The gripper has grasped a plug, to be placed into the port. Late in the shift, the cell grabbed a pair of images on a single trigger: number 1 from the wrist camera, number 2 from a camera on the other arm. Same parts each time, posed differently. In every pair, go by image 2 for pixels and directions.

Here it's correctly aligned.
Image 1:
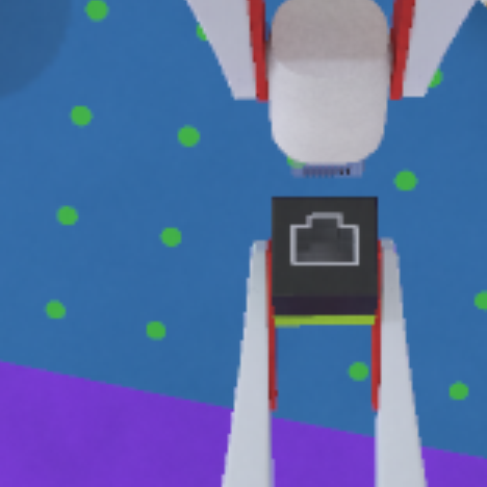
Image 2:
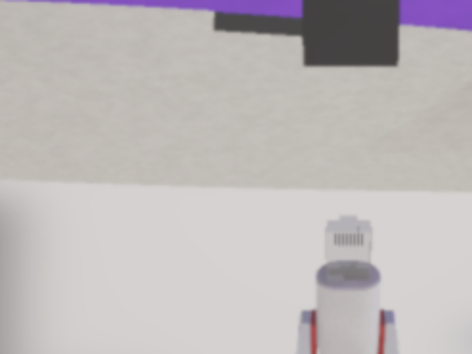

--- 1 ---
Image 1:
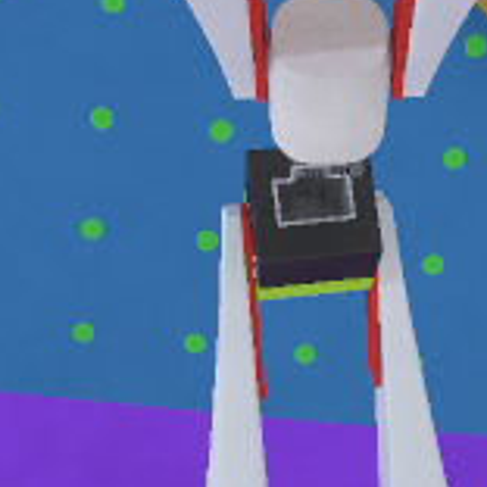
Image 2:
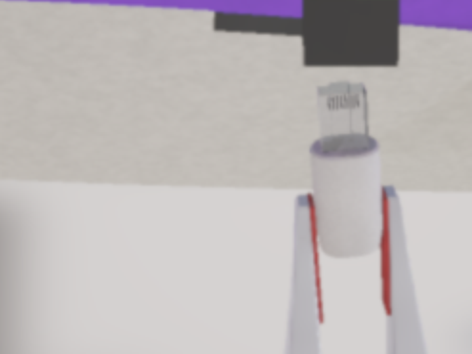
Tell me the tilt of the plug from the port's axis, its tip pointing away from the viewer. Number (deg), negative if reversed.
-1

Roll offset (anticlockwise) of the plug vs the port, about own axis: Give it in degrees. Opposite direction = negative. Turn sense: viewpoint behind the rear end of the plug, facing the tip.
-7

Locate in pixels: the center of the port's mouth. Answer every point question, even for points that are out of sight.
(350, 53)

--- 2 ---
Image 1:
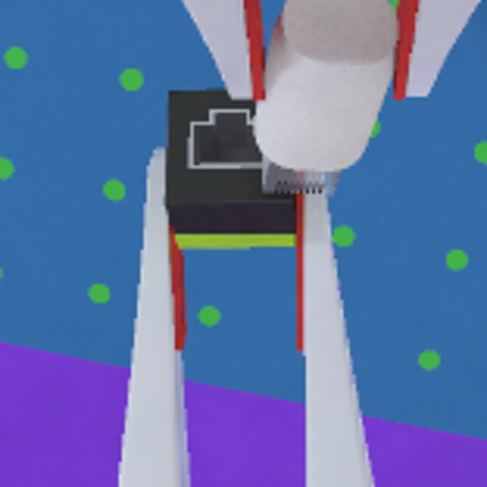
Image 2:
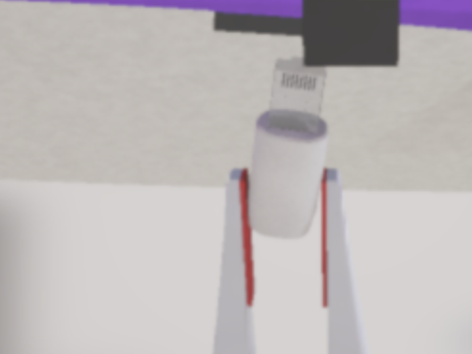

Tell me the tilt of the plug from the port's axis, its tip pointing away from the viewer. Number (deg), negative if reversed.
-7

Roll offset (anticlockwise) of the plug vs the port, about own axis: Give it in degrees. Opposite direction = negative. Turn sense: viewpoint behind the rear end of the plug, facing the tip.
0

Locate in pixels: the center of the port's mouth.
(350, 53)

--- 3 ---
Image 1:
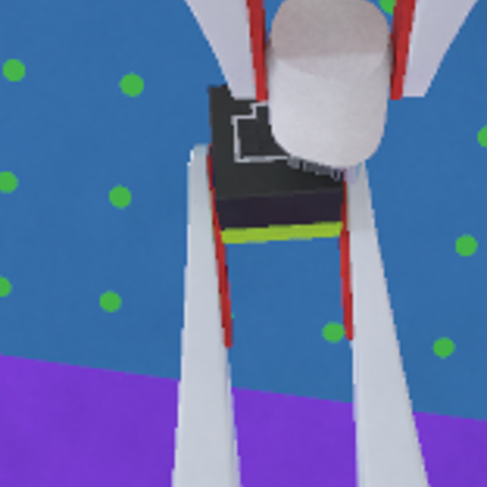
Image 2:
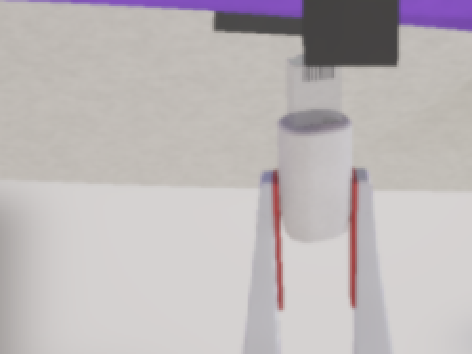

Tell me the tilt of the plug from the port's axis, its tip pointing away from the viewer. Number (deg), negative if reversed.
0

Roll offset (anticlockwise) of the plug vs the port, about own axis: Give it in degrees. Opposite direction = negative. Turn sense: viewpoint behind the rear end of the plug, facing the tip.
-21

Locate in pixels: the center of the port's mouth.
(350, 53)

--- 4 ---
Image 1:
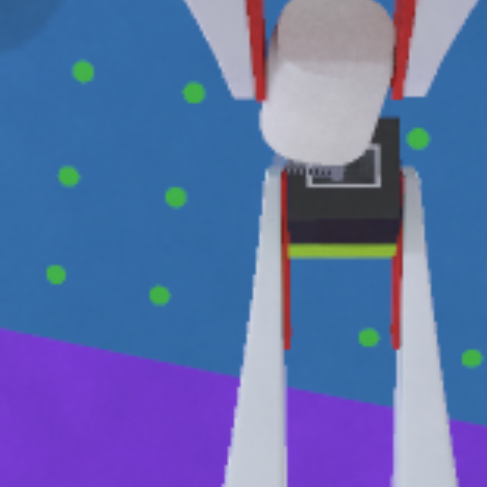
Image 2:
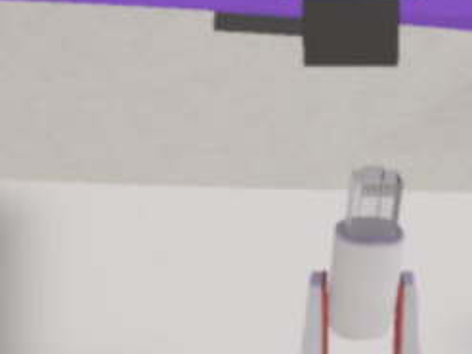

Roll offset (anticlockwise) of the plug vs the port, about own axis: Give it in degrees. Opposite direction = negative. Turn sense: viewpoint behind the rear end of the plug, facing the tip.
-8

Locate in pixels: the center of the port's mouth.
(350, 53)

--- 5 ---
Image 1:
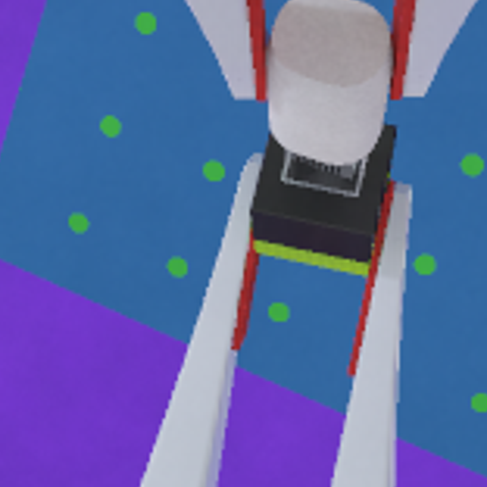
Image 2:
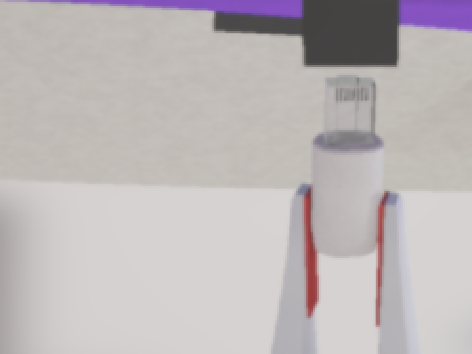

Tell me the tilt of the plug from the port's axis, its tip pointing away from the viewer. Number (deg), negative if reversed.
2

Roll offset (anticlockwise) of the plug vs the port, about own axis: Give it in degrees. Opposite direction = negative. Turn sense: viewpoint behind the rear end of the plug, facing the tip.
-6

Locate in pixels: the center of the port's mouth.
(350, 53)
